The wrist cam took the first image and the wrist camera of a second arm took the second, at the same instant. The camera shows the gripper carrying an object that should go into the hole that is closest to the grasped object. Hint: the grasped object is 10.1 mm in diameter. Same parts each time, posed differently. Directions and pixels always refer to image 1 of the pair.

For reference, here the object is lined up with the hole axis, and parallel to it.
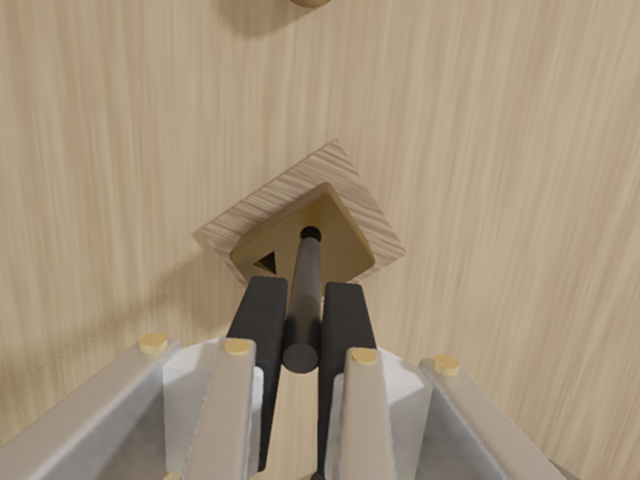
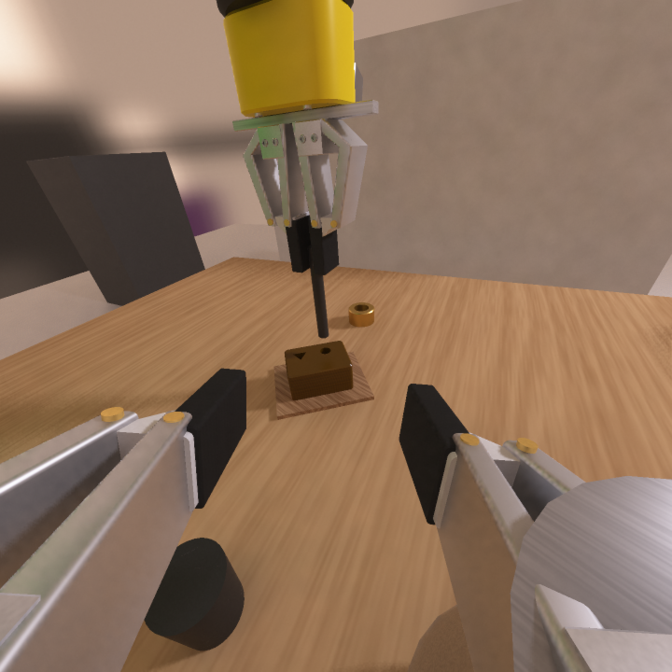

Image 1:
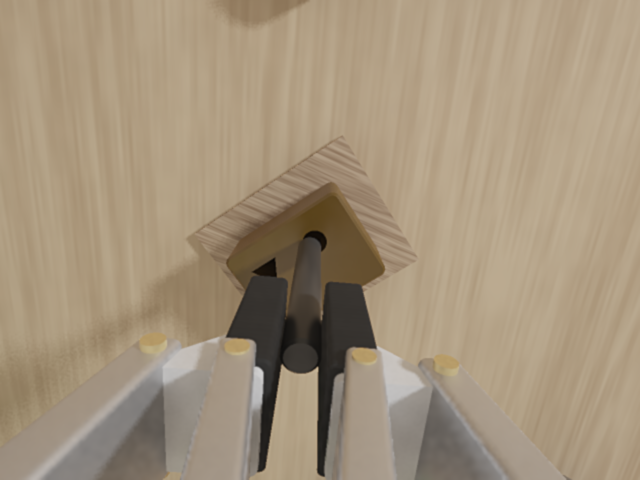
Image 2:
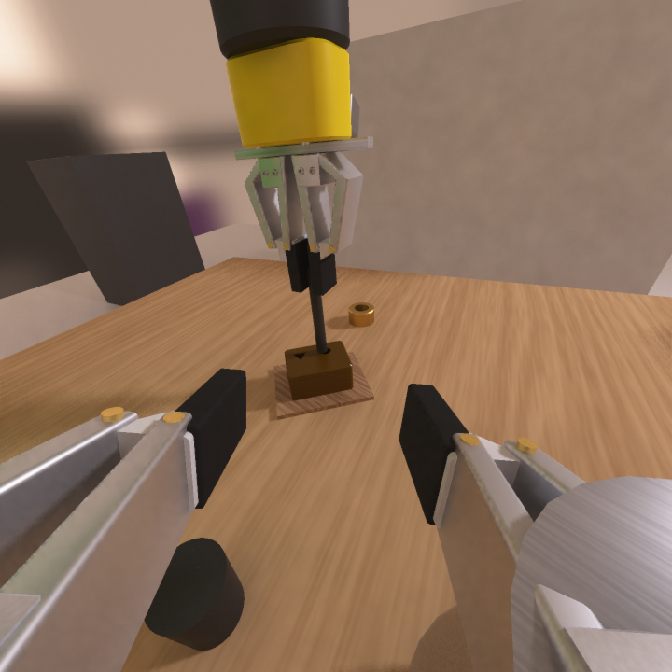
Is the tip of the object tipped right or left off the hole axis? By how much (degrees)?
0.0°
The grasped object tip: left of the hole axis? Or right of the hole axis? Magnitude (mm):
Left, 2.1 mm
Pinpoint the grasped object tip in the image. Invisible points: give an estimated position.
(309, 247)
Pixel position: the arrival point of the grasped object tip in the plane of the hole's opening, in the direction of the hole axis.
(309, 247)

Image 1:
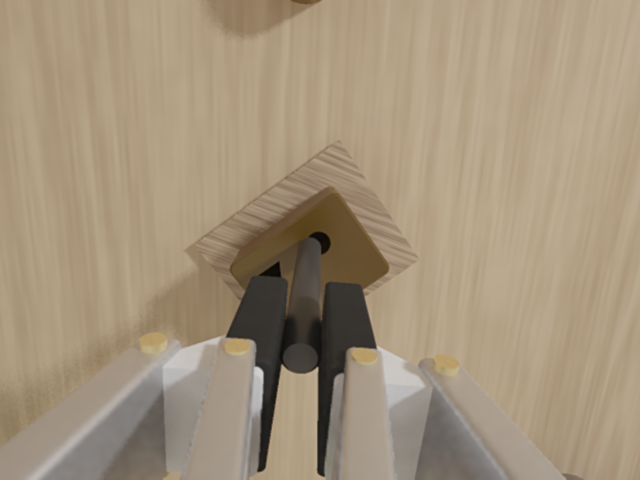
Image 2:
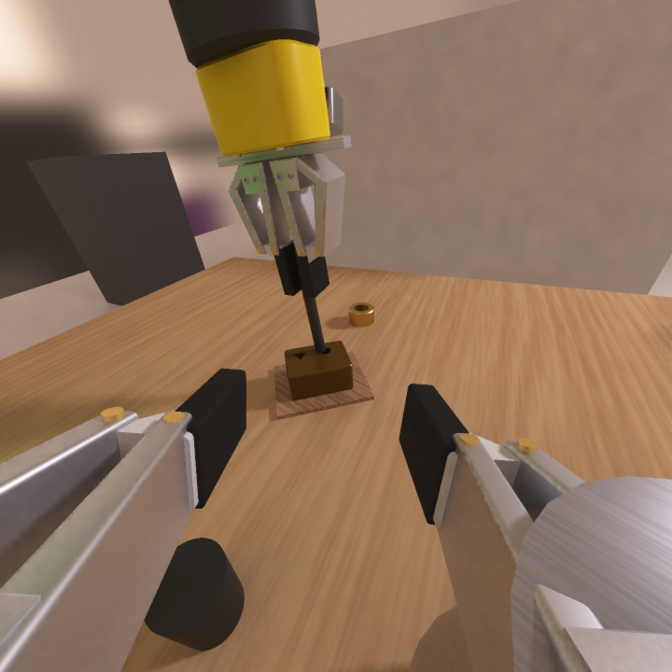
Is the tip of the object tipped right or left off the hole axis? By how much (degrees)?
Right, 2.8°
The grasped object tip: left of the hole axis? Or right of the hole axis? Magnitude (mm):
Left, 4.0 mm
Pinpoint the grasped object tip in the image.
(309, 247)
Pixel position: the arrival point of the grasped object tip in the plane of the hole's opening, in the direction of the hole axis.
(309, 247)

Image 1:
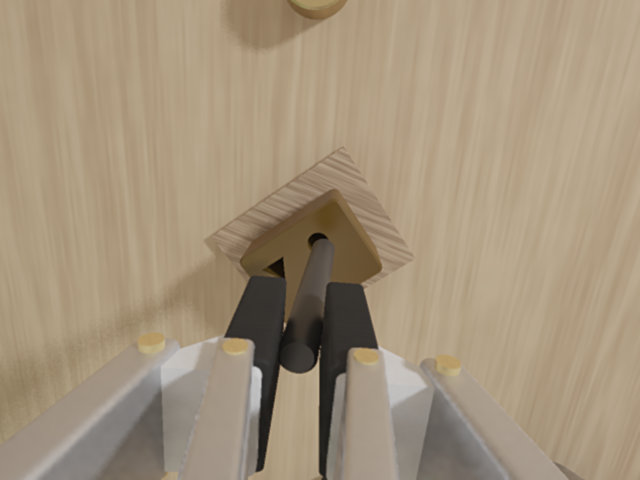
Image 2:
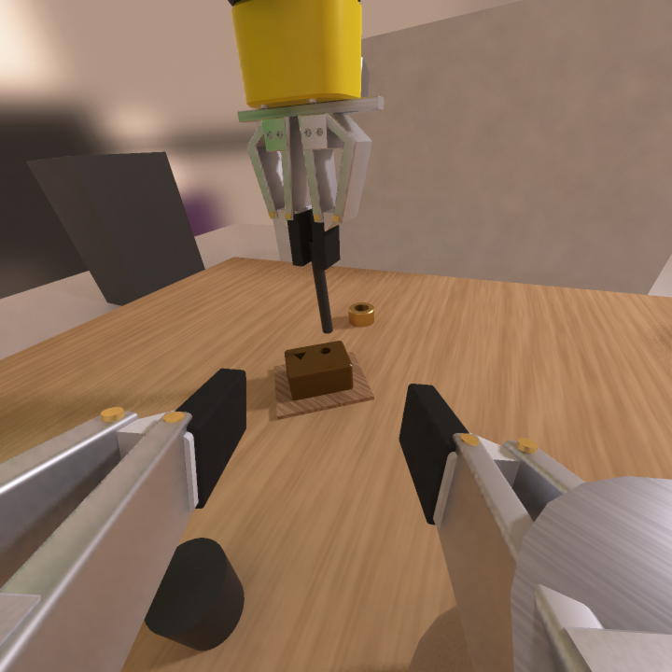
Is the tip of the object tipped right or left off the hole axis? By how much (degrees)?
Right, 2.9°
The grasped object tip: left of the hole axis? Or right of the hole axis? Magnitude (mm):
Right, 2.8 mm
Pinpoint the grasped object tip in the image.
(323, 249)
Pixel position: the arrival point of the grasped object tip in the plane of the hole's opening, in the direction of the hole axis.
(324, 236)
